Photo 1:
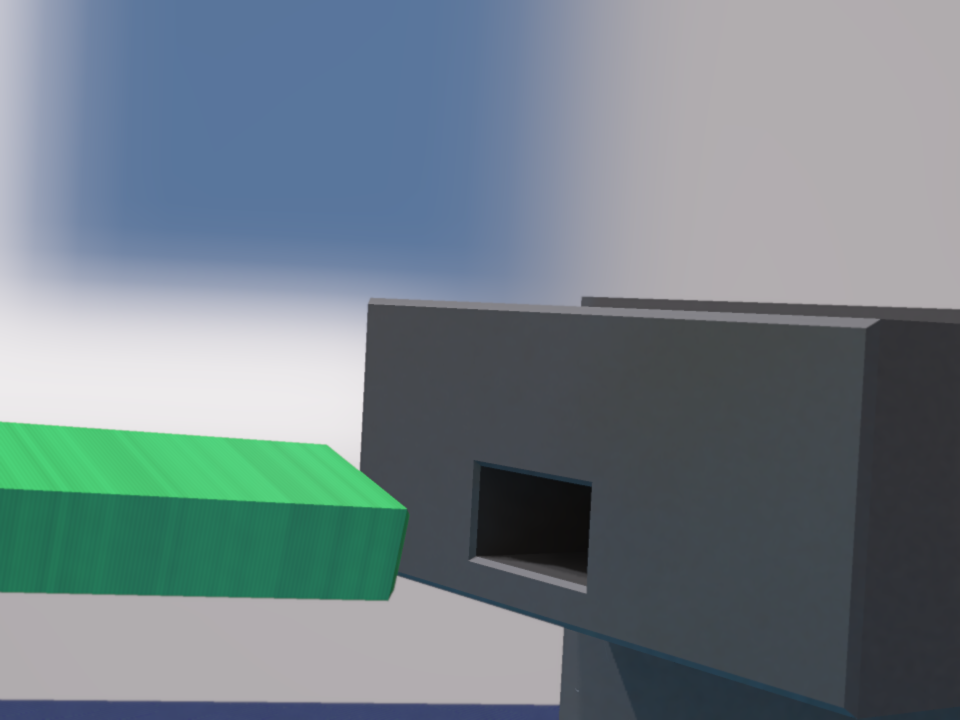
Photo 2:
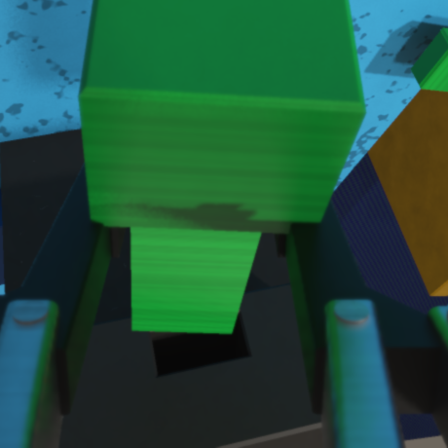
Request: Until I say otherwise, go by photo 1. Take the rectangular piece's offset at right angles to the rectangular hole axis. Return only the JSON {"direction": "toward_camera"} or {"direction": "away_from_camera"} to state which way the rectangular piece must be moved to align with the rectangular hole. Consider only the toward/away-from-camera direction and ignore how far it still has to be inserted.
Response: {"direction": "away_from_camera"}

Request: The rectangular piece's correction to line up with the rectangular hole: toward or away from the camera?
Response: Away

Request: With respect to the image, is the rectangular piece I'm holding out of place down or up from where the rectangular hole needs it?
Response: up

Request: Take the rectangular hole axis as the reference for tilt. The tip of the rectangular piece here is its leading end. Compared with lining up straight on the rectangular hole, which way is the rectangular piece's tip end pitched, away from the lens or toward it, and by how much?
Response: Toward the lens, 4°

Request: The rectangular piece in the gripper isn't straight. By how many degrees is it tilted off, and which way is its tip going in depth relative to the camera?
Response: 4°, tip toward the camera

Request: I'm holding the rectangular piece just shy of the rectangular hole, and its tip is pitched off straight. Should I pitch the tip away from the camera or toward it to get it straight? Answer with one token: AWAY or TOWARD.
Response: AWAY

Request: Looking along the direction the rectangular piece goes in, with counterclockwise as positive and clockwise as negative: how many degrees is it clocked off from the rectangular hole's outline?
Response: -12°

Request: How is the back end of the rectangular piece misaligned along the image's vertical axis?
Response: Tilted up
